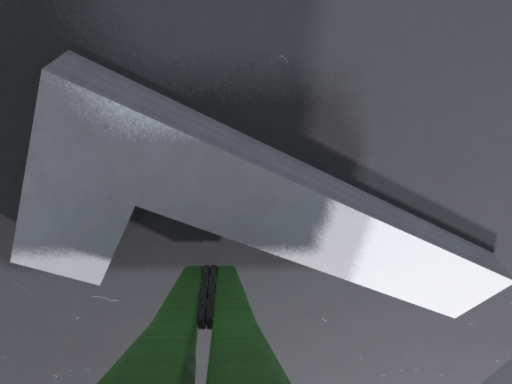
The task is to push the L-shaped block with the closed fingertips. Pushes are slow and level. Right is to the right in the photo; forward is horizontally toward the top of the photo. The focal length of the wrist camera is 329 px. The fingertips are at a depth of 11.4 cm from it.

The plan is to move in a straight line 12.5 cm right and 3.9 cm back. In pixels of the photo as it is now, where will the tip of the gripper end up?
(508, 317)

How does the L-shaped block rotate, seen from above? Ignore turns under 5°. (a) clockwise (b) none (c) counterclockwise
b

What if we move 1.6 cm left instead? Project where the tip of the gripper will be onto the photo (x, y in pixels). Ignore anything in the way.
(163, 270)

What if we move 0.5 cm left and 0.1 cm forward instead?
(195, 268)
